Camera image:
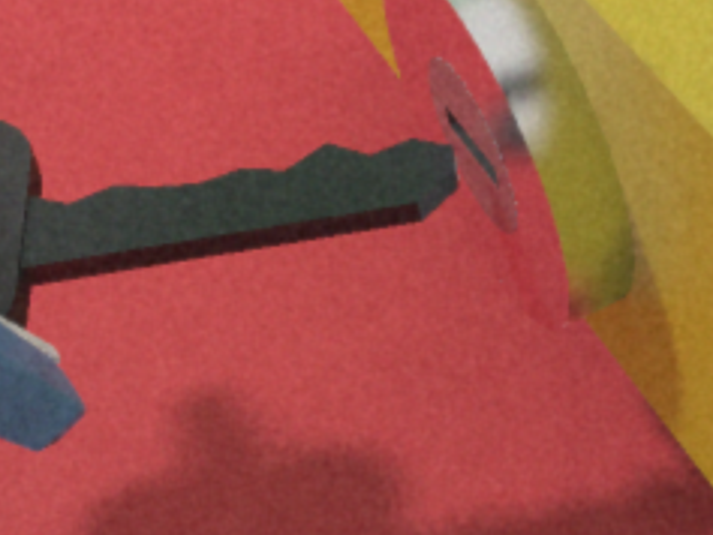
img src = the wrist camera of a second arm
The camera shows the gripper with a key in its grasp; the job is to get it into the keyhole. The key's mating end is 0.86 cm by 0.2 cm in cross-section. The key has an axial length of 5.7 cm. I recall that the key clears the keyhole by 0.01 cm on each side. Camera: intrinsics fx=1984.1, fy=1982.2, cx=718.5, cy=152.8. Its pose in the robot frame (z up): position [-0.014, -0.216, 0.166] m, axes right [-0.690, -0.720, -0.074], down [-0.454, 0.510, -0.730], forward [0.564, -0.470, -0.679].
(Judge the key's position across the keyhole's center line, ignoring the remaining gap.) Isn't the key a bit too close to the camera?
Yes

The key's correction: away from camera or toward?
Away from the camera.

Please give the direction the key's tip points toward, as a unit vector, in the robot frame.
[-0.55, -0.83, -0.02]

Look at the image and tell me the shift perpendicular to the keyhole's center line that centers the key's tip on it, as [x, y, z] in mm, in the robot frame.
[1.7, -0.4, -0.4]

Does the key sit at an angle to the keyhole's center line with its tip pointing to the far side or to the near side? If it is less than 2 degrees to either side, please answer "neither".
Near side

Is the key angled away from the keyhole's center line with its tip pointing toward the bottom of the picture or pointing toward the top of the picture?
Down

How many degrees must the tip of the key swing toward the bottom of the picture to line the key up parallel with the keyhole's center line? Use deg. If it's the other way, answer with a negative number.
-15

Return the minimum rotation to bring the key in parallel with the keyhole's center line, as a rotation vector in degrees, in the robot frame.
[-1, 0, 21]

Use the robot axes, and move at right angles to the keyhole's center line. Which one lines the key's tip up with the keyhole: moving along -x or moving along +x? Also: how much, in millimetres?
+x, 1.7 mm

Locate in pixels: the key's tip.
(456, 166)

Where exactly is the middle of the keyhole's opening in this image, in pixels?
(472, 146)

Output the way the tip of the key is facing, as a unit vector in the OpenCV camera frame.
[0.98, -0.16, 0.09]

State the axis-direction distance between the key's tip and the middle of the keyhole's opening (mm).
2.1 mm

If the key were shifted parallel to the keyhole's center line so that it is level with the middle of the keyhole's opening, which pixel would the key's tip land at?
(481, 155)

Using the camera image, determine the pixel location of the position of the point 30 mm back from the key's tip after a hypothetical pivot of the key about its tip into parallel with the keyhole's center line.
(67, 338)
